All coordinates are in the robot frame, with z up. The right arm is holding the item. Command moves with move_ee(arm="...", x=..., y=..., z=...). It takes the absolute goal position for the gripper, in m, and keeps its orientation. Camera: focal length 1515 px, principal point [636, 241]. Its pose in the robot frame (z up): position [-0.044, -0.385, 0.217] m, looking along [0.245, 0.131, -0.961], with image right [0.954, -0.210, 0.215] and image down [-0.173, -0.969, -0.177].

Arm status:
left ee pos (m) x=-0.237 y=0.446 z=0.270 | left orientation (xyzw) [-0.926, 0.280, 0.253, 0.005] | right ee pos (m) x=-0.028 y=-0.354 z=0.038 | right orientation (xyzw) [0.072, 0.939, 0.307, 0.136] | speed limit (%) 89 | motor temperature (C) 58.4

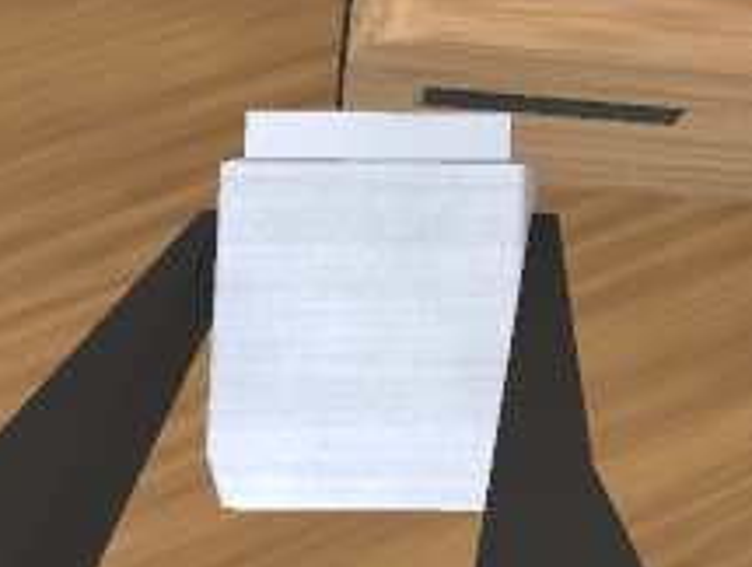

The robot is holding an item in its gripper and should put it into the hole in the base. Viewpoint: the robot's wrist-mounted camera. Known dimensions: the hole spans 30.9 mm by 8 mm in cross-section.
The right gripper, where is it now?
x=-0.028 y=-0.354 z=0.038
